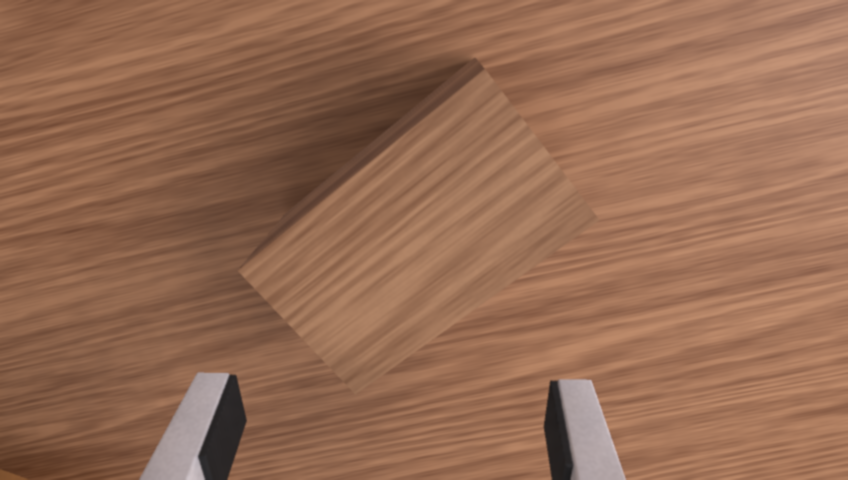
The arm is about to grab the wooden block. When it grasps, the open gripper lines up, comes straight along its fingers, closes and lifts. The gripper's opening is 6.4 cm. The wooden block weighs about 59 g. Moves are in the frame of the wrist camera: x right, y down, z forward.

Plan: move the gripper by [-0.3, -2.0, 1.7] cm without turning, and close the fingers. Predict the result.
It slips out as the fingers close.

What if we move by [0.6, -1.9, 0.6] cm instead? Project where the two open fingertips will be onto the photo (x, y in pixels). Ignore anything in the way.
[277, 305] and [568, 310]

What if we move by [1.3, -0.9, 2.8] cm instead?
[325, 336] and [577, 340]

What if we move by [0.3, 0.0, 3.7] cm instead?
[290, 364] and [530, 368]

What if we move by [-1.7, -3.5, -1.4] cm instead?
[132, 229] and [470, 233]
